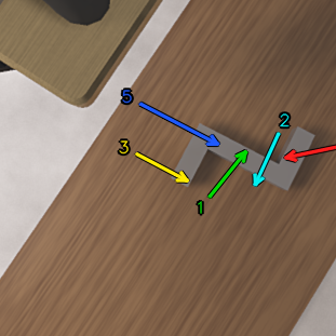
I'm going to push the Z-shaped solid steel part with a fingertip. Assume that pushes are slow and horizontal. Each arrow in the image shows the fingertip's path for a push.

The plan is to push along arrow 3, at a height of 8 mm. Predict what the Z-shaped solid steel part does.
It slides, and turns counterclockwise by about 10° (seen from above).
